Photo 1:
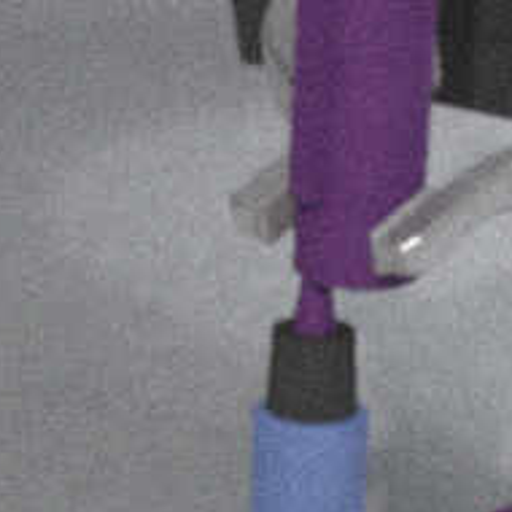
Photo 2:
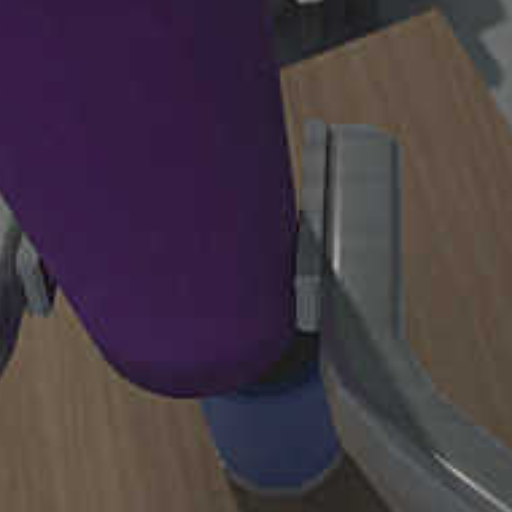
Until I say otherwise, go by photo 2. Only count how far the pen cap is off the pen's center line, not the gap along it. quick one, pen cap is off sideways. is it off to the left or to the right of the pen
to the left
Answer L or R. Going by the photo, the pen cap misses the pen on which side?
L
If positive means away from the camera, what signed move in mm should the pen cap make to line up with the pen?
+3 mm
